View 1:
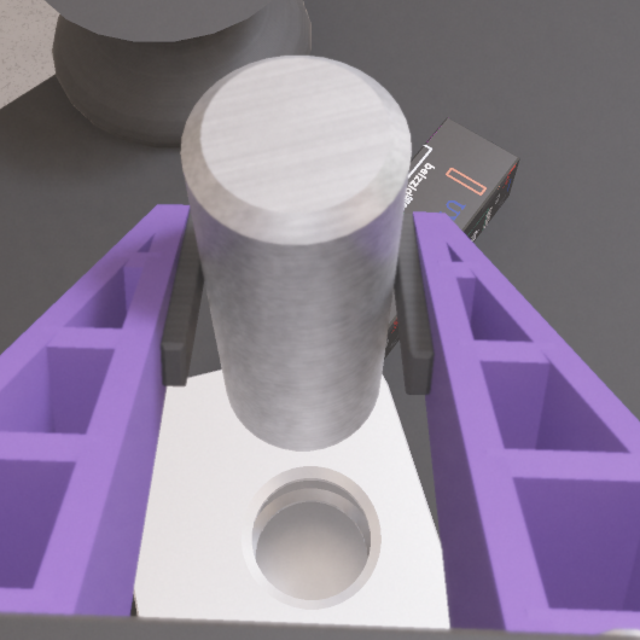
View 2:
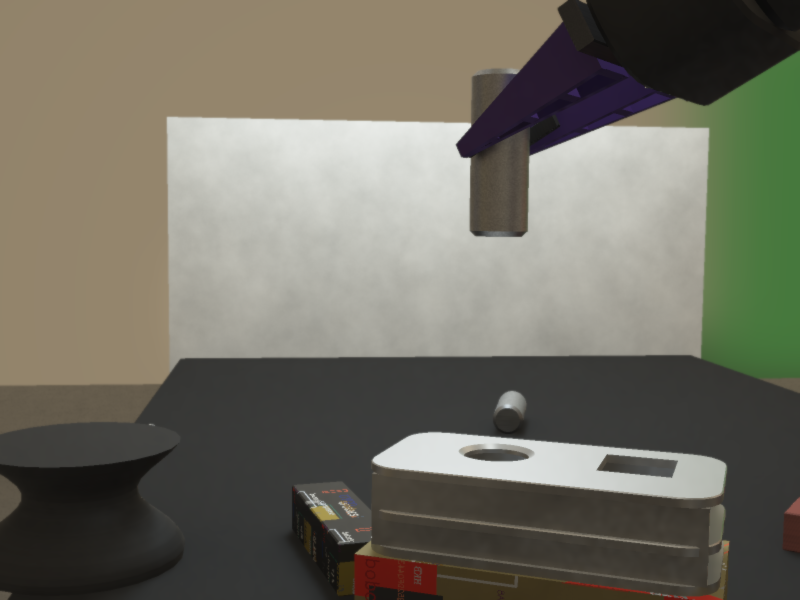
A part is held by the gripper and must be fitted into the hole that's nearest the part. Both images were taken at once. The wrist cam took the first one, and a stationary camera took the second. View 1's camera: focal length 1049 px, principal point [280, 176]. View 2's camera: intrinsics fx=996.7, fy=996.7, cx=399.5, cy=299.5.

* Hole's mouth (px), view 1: [311, 535]
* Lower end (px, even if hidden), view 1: [302, 380]
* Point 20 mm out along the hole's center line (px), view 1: [311, 506]
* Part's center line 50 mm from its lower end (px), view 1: [296, 181]
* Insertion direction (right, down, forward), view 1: [0.03, 0.55, 0.84]
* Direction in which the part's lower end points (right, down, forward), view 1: [0.03, 0.55, 0.84]
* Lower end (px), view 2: [498, 236]
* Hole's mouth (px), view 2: [496, 452]
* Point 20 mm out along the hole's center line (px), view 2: [497, 398]
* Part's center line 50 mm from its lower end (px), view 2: [500, 95]
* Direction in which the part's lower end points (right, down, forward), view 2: [-0.01, 1.00, 0.09]
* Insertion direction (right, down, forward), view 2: [-0.01, 1.00, 0.09]
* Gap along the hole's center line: 79.1 mm
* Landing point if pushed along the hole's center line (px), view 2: [494, 452]
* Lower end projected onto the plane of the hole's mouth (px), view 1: [305, 533]
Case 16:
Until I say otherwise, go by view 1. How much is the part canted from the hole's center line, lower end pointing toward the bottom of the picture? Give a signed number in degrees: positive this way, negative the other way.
0
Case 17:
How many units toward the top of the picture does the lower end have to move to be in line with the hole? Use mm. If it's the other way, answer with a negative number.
-0.3
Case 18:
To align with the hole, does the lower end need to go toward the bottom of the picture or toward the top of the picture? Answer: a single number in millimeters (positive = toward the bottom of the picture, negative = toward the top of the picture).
0.3
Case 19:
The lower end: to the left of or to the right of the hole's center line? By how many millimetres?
Left, 1.0 mm
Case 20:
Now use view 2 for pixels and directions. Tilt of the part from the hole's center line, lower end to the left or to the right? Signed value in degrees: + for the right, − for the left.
0
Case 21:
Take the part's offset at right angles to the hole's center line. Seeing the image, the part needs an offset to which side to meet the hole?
The right
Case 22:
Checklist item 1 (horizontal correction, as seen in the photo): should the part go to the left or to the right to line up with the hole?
Right
